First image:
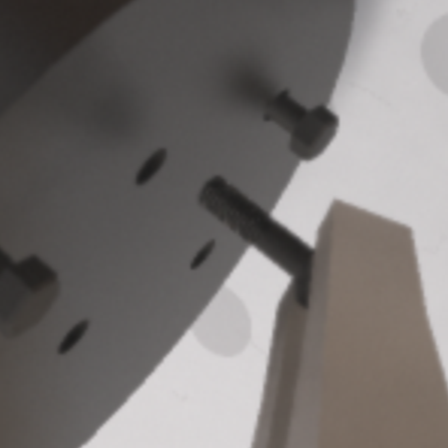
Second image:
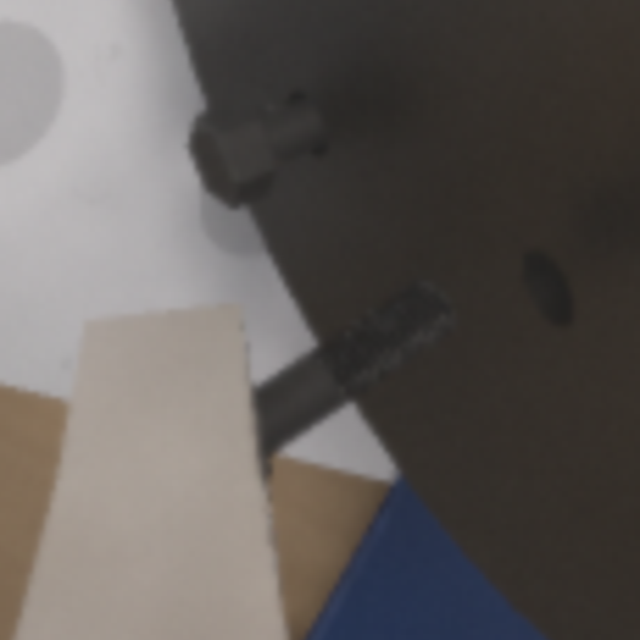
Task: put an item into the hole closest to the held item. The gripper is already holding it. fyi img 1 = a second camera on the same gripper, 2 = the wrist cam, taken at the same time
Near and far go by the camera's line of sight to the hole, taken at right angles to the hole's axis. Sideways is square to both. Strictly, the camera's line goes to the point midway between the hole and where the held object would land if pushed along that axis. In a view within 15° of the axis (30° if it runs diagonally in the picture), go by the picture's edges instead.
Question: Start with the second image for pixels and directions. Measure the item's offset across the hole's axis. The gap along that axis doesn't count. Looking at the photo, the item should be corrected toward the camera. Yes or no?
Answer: Yes
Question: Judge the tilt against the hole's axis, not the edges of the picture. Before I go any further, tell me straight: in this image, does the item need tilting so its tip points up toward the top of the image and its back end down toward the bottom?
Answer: No
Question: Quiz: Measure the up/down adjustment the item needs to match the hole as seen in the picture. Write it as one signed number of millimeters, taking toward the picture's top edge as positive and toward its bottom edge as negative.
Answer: -2 mm
